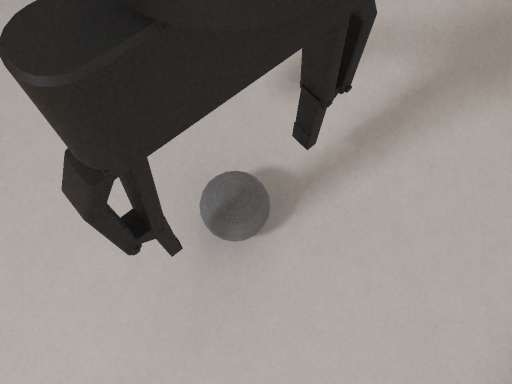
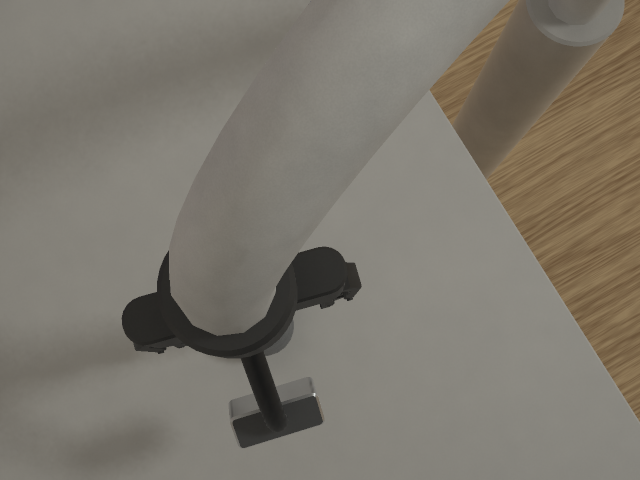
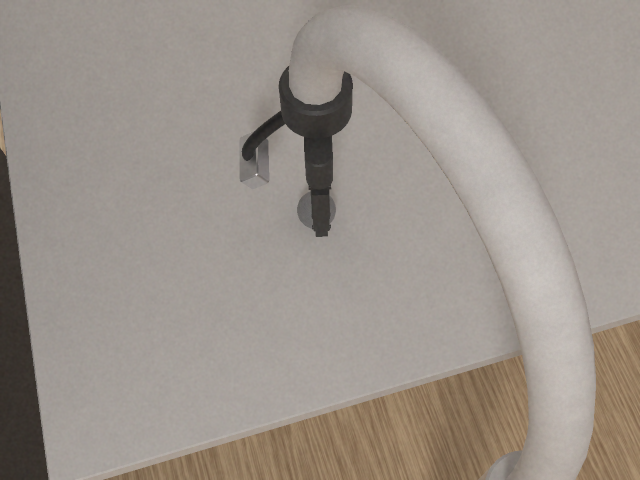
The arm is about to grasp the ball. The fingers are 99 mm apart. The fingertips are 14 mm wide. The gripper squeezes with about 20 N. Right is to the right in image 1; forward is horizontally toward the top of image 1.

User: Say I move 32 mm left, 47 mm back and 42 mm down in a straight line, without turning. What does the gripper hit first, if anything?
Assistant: The ball
